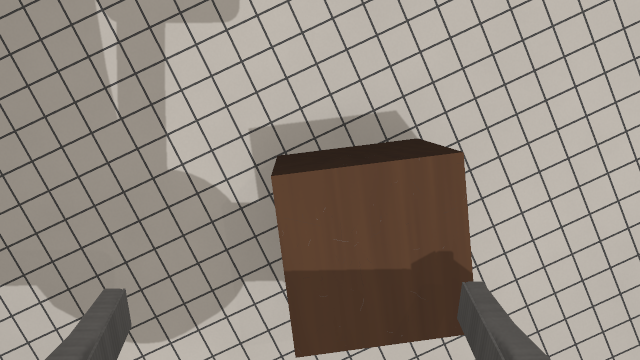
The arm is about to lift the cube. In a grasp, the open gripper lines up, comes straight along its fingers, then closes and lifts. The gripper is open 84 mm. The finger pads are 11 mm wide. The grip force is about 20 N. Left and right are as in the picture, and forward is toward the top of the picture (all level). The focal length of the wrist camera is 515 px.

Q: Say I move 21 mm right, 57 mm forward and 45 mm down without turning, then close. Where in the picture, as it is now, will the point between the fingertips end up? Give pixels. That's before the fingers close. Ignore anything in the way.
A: [358, 81]

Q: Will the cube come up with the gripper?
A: No
